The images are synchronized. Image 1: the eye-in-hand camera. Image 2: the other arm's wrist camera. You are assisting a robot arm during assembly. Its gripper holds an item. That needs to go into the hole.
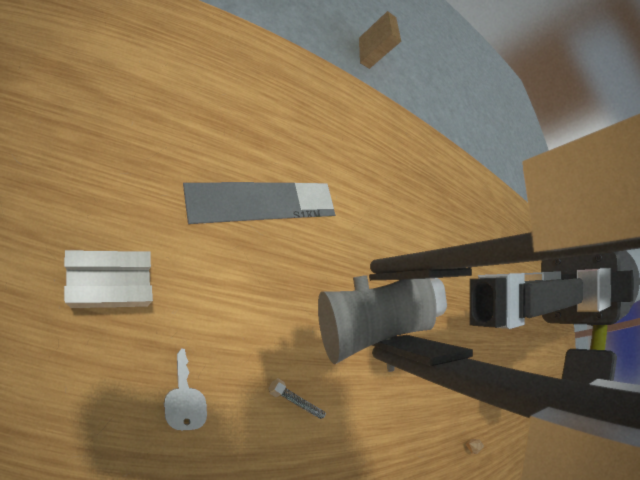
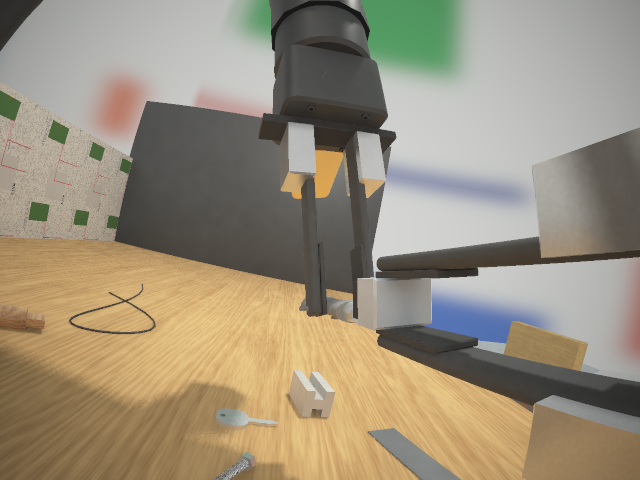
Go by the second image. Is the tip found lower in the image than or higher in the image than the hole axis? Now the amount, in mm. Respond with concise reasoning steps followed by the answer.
Tip at (365, 313), hole at (375, 298)
Gap along the axis ≈ 20.1 mm
Pushed straight in, it lands at (384, 317)
Its miss has a component of 17.4 px down in the image
Scale that way ≈ 2.42 px/mm
Offset = 17.4 / 2.42 = 7.2 mm
So: 7.2 mm lower
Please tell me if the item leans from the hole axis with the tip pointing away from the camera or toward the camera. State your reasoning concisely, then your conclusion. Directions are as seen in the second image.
Tip at (365, 313)
30 mm back along its center line: (335, 307)
If it were straight, that would be at (343, 307)
The difference has a component of 8.1 px toward the camera
At about 1.72 px/mm, that's 8.1 / 1.72 = 4.7 mm
Its back end leans asin(4.7 / 30) = 9° that way, so its tip points away from the camera
So: away
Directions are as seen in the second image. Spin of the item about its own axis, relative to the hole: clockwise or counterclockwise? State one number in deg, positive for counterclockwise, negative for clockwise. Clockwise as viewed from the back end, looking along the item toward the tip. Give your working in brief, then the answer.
Across its tip, its midline runs from (364, 322) to (365, 303)
Matched to the hole, that would run from (365, 322) to (365, 303)
So it's rolled about 2° counterclockwise
So: 2
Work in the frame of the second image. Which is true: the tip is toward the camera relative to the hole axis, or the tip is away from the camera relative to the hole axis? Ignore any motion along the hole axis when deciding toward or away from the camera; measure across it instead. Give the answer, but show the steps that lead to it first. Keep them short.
The second image: tip at (365, 313), hole at (375, 298)
The first image: tip at (437, 296), hole at (482, 302)
Let g be the gap along the axis, d the offset away from the second image's camera, and s the offset downward in the second image
s ≈ 7.2 mm
In the second image it looks 4.0 mm out along the axis: 0.43 g - 0.9 d + 0.05 s = 4.0
In the first image it looks 17.8 mm out along the axis: 0.57 g + 0.09 d + 0.82 s = 17.8
Solving: g = 20.0 mm, d = 5.5 mm
So: away
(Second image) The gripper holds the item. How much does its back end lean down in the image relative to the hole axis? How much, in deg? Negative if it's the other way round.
2
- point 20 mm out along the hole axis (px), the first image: (453, 306)
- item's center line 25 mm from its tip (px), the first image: (390, 310)
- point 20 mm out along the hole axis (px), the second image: (357, 295)
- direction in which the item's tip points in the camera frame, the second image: [0.42, -0.09, -0.90]
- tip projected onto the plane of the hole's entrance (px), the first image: (467, 293)
